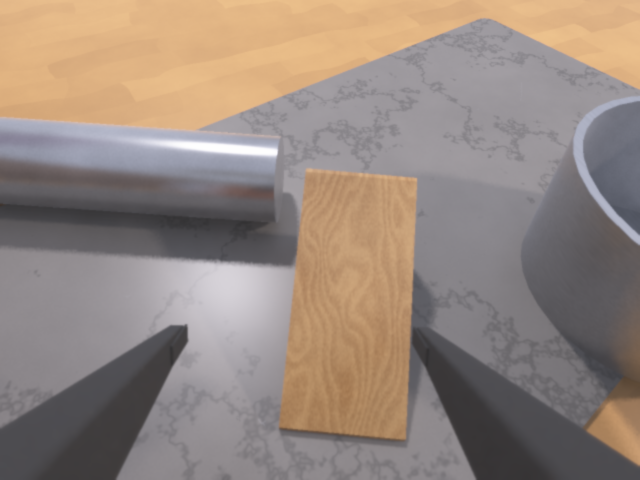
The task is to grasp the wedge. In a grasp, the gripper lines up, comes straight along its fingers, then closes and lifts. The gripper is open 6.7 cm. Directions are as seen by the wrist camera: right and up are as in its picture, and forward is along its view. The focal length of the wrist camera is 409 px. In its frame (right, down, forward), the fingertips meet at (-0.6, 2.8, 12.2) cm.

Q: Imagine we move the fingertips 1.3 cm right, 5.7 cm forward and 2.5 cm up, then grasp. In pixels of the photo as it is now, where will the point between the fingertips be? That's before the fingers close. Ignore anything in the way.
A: (337, 246)

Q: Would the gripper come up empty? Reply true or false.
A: false

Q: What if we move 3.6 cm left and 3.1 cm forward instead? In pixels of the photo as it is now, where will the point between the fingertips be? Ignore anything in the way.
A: (210, 314)

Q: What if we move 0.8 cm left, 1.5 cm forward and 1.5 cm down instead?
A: (280, 368)

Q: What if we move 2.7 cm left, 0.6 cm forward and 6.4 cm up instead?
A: (217, 125)

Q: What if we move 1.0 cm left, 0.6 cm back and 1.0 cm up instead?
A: (264, 302)
